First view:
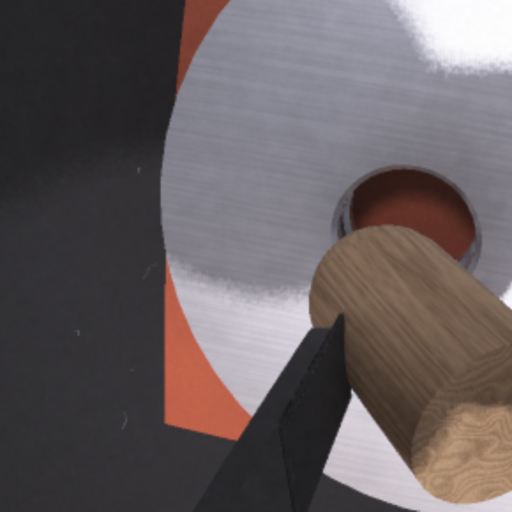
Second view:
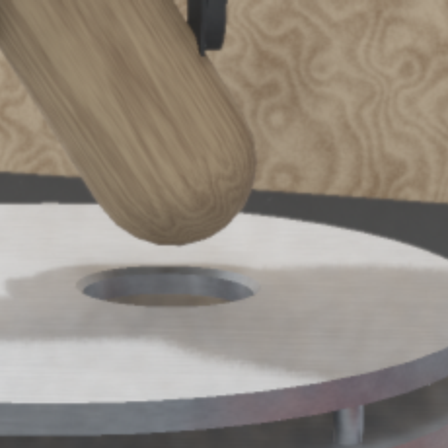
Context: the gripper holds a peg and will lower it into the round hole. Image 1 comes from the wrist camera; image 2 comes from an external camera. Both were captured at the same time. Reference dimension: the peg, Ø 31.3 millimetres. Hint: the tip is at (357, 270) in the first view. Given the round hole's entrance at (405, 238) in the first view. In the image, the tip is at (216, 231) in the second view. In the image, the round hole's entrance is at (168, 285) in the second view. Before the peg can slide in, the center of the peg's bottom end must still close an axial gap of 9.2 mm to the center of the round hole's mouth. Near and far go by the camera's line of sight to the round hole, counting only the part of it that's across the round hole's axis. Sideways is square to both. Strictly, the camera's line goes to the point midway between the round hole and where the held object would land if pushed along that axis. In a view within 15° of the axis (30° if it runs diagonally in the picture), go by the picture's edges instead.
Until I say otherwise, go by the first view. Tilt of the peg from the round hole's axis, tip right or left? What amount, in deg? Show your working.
Tip at (357, 270)
50 mm back along its center line: (468, 394)
If it were straight, that would be at (302, 389)
The difference has a component of 158.0 px right
At about 6.05 px/mm, that's 158.0 / 6.05 = 26.1 mm
Its rear end leans asin(26.1 / 50) = 31° that way, so its tip points left
Answer: Left, 31 degrees

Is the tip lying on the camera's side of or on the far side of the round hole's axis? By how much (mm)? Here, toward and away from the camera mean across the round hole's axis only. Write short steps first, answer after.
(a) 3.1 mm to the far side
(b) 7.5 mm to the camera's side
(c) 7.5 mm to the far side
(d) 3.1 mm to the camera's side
The first view: tip at (357, 270), round hole at (405, 238)
The second view: tip at (216, 231), round hole at (168, 285)
Let g be the gap along the axis, d the offset away from the first view's camera, and s the offset to the right in the first view
s ≈ -6.8 mm
In the first view it looks 10.1 mm out along the axis: 0.37 g + 0.93 d + 0.05 s = 10.1
In the second view it looks 10.2 mm out along the axis: 0.97 g + 0.21 d + 0.07 s = 10.2
Solving: g = 9.4 mm, d = 7.5 mm
Answer: c
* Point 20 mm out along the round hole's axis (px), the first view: (392, 273)
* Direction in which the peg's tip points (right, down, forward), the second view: [0.53, 0.82, 0.22]
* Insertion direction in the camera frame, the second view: [-0.01, 0.96, 0.29]
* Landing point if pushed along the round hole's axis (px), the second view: (215, 279)
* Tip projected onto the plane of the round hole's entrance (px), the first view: (365, 255)

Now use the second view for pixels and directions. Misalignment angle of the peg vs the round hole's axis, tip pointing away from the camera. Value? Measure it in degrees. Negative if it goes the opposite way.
-1

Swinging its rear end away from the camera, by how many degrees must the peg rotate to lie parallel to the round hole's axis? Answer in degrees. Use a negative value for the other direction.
-1
